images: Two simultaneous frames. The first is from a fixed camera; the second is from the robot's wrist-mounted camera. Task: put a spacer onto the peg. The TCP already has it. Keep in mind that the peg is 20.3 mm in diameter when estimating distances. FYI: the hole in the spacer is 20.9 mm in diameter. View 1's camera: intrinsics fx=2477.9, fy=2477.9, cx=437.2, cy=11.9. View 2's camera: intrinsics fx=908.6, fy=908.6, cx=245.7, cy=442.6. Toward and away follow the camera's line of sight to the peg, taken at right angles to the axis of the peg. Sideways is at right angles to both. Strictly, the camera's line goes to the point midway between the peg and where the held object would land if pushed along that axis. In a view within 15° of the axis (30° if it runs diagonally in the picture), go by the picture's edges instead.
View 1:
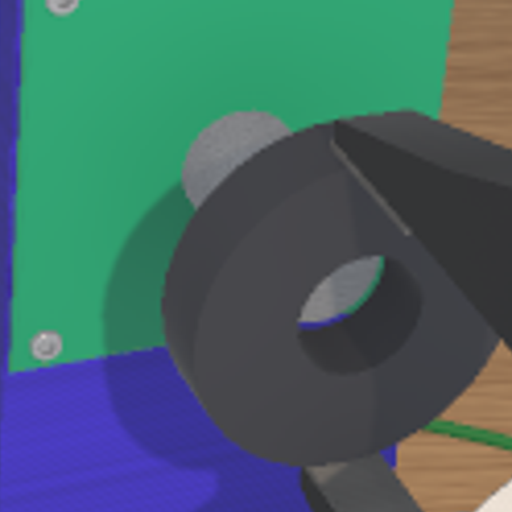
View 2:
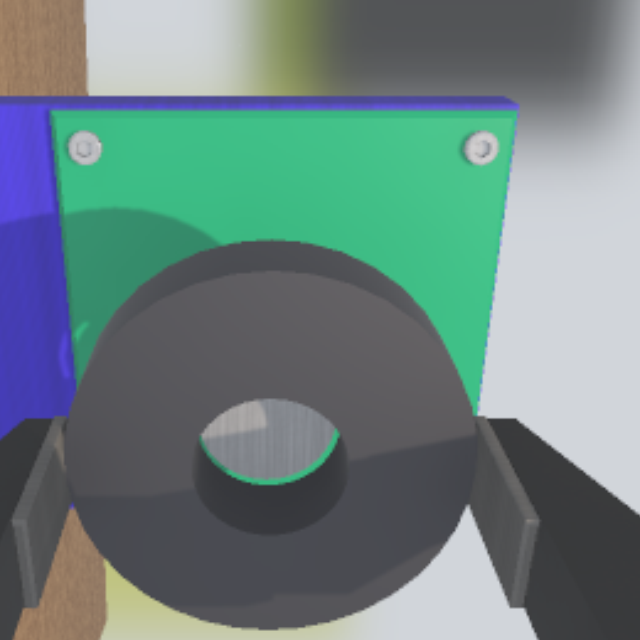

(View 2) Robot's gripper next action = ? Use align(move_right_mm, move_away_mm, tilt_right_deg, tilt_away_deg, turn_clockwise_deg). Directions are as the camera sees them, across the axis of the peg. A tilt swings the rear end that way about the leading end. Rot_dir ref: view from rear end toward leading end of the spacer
align(-0.2, 0.1, 0, -1, 0)

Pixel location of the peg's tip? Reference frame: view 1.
(321, 267)

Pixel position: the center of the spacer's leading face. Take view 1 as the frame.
(324, 271)

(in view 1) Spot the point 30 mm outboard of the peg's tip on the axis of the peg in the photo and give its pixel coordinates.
(404, 371)

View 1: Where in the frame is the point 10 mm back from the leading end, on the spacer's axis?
(351, 304)

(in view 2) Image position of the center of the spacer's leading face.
(268, 423)

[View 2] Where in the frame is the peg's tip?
(267, 419)

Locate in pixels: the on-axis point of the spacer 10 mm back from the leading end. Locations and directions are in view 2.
(269, 457)

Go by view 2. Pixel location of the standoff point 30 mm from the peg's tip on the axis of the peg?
(272, 534)

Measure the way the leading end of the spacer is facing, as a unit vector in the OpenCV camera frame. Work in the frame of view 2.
[0.00, -0.48, 0.88]

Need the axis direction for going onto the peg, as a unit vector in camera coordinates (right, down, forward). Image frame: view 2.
[0.00, -0.47, 0.88]

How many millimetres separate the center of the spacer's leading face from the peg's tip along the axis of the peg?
1 mm

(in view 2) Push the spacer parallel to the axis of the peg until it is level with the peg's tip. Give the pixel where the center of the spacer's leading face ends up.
(268, 419)

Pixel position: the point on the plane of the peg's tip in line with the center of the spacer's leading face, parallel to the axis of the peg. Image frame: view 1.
(321, 266)
